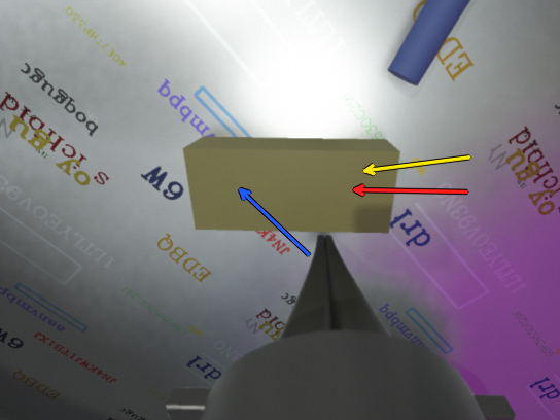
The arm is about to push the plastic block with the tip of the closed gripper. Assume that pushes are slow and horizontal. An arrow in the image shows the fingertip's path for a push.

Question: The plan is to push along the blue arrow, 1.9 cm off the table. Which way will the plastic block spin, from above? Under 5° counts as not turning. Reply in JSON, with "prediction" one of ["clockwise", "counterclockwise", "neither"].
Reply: {"prediction": "clockwise"}
